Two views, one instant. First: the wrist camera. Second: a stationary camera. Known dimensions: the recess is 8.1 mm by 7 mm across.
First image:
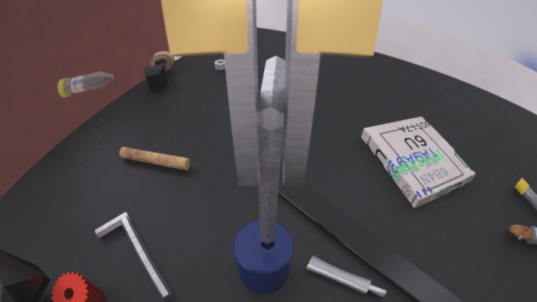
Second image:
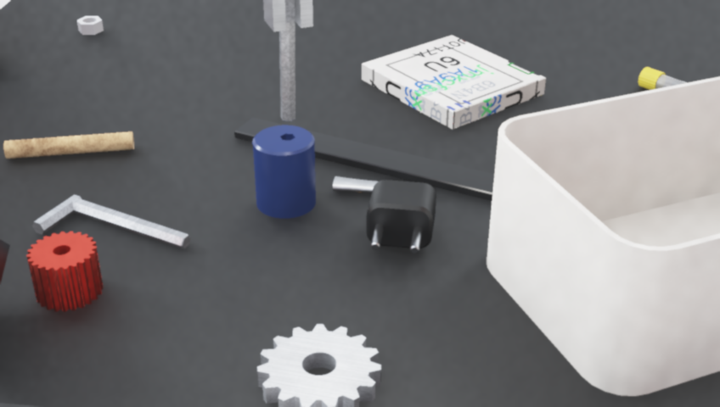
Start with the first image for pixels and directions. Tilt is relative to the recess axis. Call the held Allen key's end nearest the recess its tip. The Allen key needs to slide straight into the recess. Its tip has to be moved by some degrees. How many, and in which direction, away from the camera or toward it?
2 degrees, toward the camera.
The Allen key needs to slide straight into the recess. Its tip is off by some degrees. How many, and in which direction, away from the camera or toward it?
2 degrees, away from the camera.
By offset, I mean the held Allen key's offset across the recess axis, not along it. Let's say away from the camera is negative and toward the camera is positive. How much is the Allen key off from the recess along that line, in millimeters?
+2.8 mm
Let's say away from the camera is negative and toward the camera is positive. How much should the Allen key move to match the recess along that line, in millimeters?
-2.8 mm
